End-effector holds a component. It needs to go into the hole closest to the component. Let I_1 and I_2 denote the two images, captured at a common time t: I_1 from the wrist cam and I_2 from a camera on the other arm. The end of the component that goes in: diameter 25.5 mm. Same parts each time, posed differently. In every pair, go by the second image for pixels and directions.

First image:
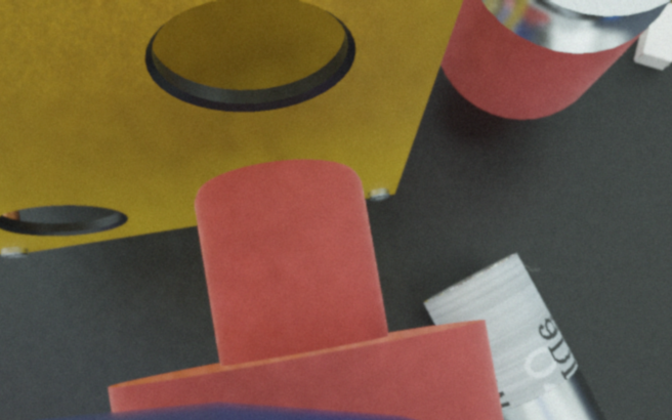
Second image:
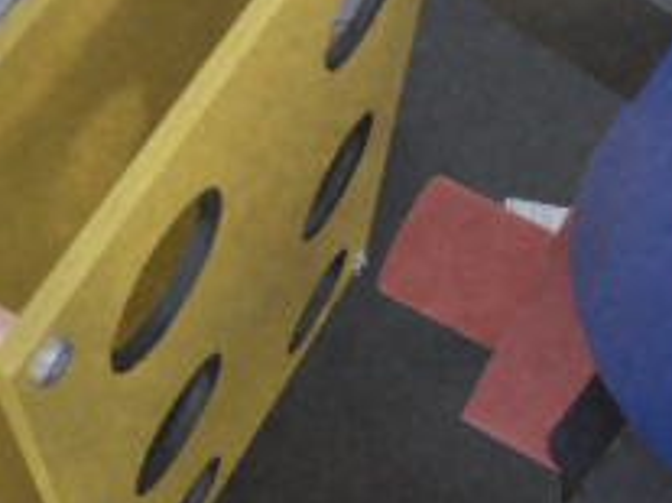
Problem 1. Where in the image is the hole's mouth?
(338, 177)

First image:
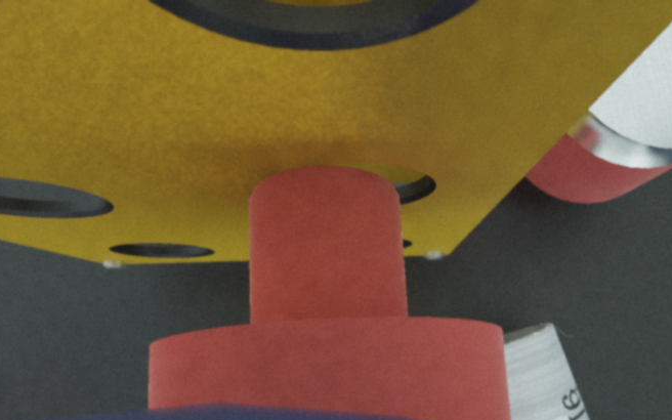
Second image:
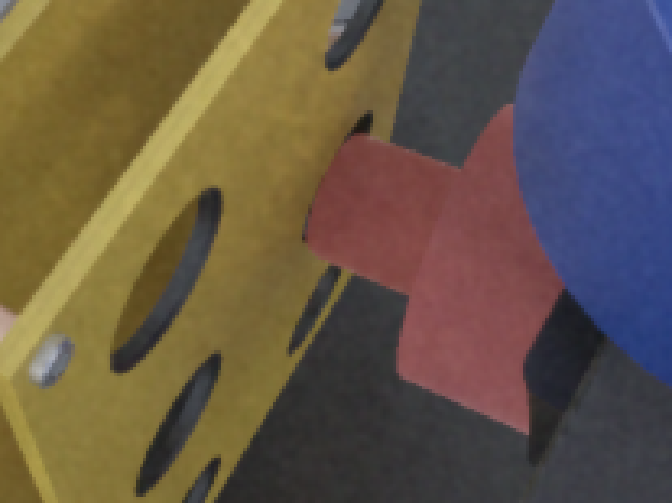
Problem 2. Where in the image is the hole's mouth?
(338, 177)

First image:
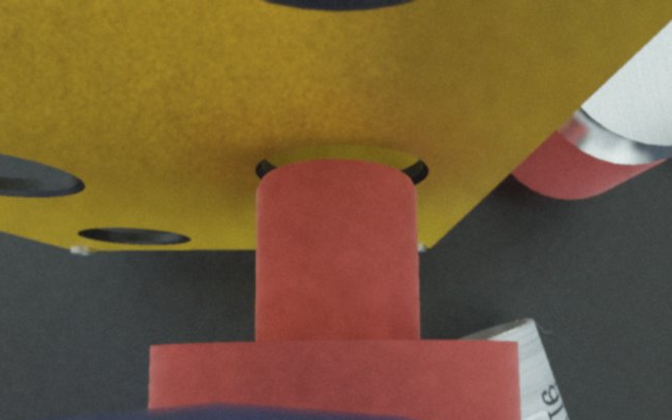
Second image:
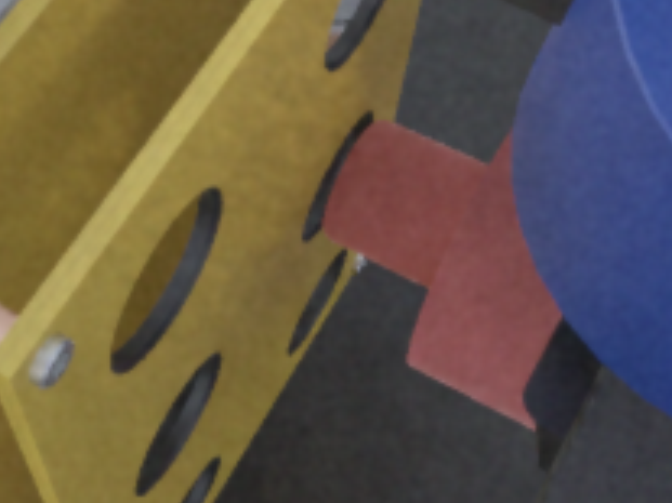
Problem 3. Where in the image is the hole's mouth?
(338, 177)

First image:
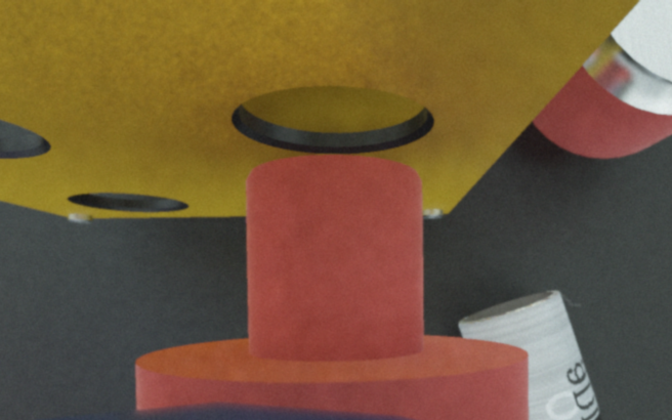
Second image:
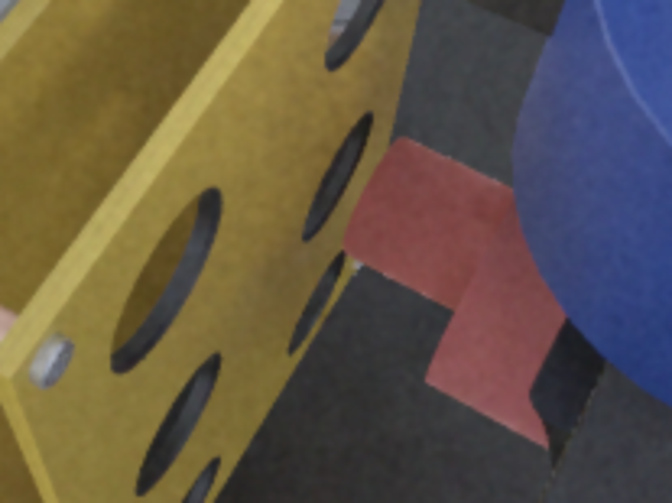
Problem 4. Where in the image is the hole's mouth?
(338, 177)

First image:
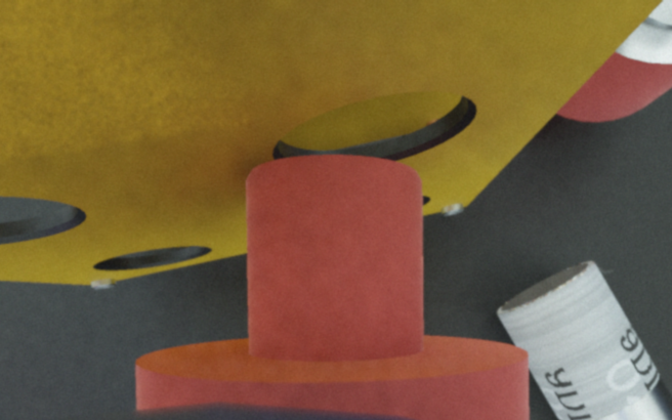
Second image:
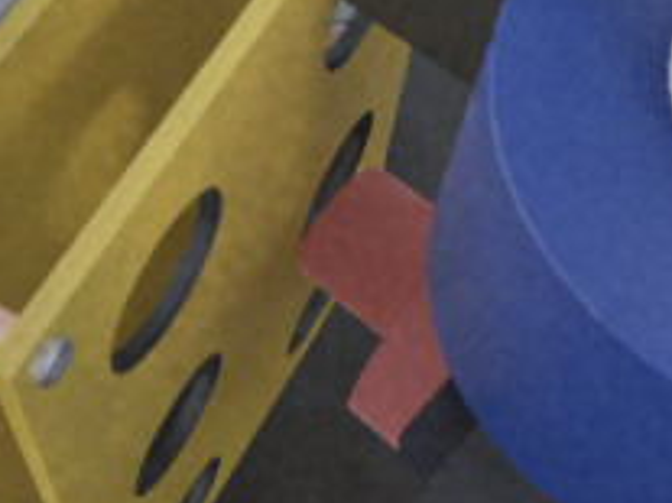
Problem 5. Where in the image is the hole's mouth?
(338, 177)
